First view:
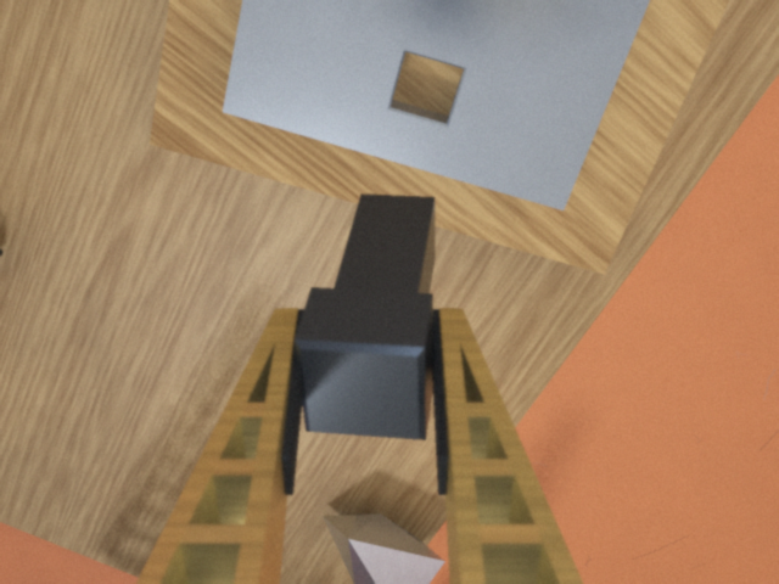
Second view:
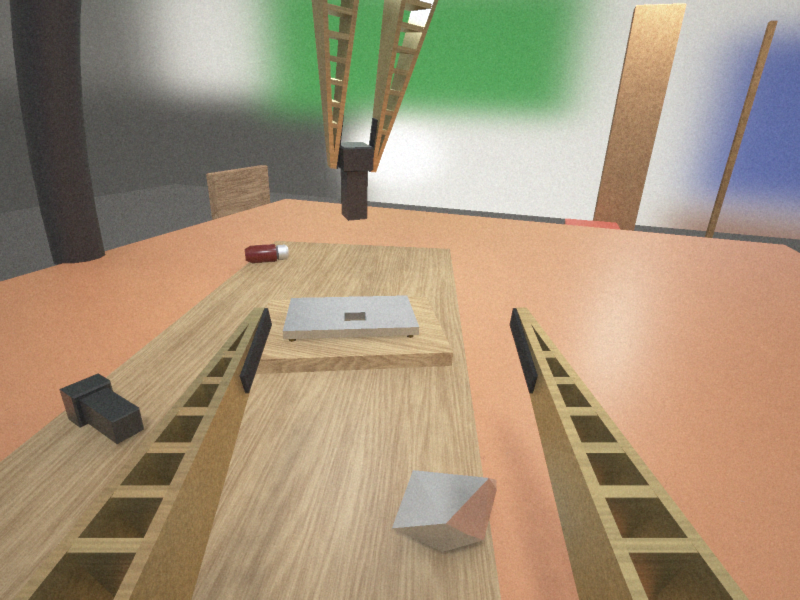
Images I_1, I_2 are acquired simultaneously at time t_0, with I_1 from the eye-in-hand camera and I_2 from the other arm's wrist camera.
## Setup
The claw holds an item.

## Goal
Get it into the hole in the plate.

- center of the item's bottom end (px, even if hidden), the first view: (399, 224)
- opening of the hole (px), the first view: (426, 89)
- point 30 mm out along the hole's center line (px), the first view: (417, 133)
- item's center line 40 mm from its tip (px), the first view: (369, 361)
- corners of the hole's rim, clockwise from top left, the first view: (405, 52), (464, 69), (446, 124), (389, 108)
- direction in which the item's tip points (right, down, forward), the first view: [0.13, -0.61, 0.78]
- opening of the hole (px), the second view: (354, 315)
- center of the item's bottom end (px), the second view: (354, 217)
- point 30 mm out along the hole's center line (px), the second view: (354, 278)
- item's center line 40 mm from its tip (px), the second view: (354, 157)
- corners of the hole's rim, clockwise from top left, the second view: (344, 311), (364, 311), (365, 319), (344, 320)
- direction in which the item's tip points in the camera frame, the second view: [-0.04, 0.88, 0.48]
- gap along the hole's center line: 75.2 mm
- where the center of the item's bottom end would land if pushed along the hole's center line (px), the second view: (355, 316)
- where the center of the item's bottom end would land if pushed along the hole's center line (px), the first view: (427, 90)
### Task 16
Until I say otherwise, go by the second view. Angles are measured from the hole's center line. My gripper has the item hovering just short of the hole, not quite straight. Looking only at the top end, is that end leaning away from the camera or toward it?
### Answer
Toward the camera.
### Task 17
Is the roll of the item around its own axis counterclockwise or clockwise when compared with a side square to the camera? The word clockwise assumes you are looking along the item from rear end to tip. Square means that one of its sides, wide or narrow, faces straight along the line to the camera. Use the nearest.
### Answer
counterclockwise
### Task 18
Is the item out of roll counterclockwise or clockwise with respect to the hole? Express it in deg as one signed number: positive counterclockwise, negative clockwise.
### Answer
+16
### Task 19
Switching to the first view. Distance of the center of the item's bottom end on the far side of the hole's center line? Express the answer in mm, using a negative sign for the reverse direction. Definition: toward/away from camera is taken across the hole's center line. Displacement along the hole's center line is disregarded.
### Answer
+0.2
